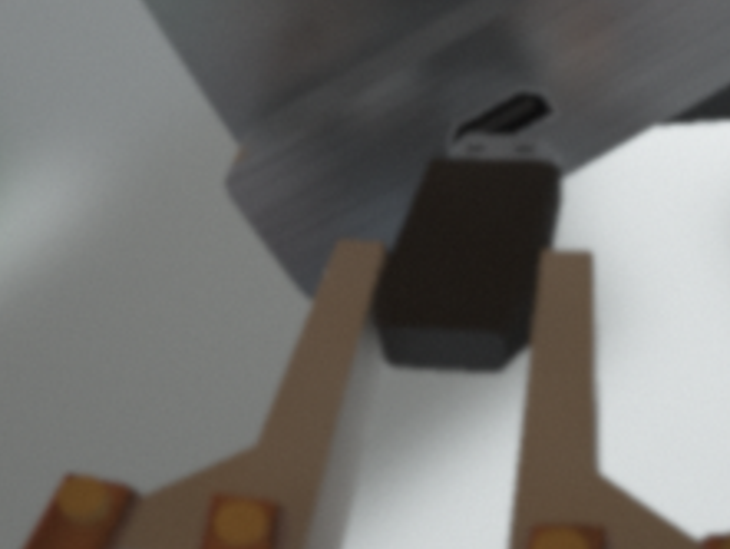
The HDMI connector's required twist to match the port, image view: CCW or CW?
CCW
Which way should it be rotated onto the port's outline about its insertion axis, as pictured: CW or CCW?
CCW
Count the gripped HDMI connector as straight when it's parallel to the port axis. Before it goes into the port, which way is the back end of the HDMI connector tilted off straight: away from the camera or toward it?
The back end is tilted 3° away from the camera.
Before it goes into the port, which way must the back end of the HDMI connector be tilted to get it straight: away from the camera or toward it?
The back end must be tilted 3° toward the camera.
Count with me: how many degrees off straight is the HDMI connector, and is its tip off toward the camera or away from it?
3 degrees, toward the camera.
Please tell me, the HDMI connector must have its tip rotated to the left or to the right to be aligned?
To the left.
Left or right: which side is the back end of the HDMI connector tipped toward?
Left
